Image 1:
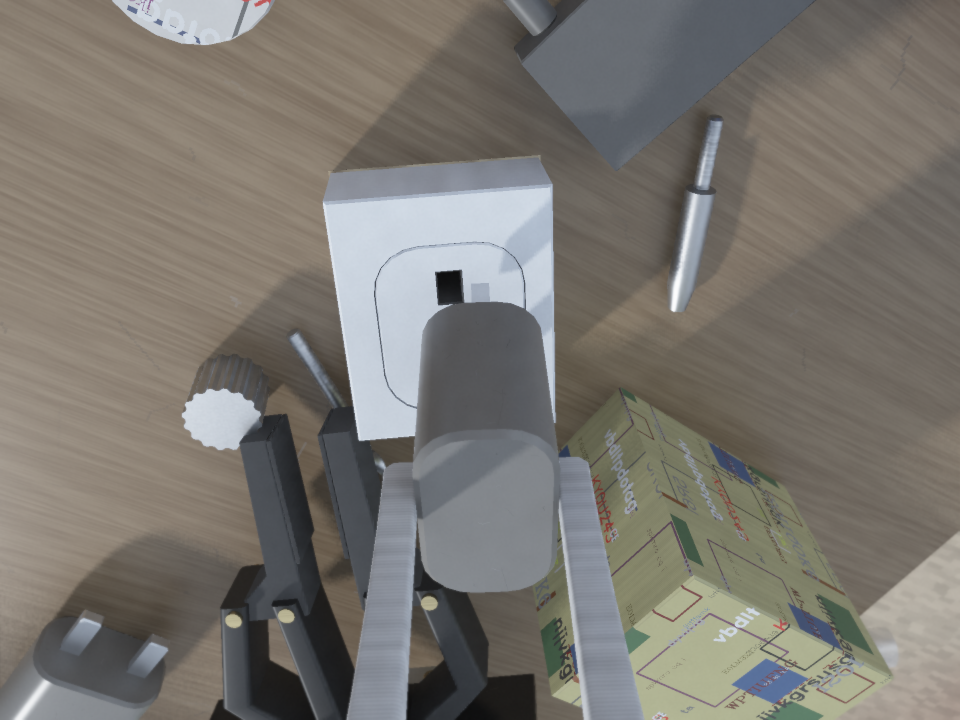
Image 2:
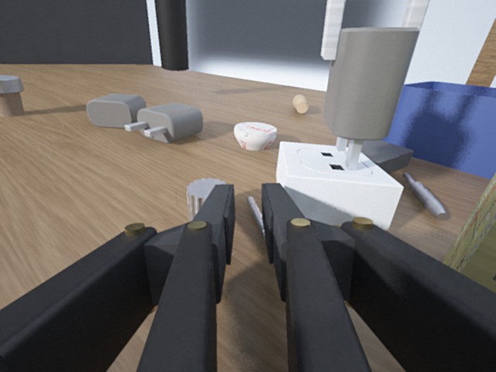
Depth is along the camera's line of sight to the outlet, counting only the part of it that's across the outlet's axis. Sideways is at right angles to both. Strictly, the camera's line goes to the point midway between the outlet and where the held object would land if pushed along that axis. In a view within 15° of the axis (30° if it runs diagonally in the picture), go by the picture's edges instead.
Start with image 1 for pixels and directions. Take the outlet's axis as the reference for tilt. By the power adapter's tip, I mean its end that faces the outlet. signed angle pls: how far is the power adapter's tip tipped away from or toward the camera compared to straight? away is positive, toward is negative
-7°
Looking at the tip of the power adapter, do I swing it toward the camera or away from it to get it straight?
Away
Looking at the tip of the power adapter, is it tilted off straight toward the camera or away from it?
Toward
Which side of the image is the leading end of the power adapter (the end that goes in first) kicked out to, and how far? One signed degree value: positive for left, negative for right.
-4°
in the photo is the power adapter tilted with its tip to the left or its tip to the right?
right
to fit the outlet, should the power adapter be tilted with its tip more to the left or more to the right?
left
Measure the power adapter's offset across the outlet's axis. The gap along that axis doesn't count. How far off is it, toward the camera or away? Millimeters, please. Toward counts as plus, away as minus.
-1 mm
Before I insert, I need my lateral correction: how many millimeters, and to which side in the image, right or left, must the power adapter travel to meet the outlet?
7 mm, left
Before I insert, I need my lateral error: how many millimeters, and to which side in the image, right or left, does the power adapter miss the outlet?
7 mm, right
